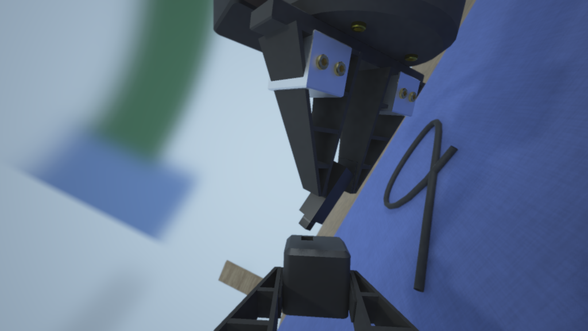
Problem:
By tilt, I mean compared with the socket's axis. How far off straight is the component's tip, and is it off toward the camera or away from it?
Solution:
5°, toward the camera

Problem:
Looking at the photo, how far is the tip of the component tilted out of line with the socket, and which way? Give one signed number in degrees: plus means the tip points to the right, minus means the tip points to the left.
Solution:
-32°

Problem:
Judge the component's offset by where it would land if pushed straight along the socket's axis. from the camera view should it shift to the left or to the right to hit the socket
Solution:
to the right
